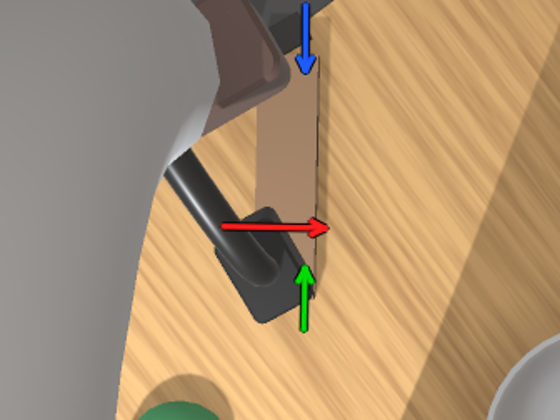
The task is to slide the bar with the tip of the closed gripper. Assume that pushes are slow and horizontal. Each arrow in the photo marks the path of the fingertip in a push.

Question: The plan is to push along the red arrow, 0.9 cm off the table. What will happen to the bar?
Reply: It slides, and turns counterclockwise by about 35° (seen from above).
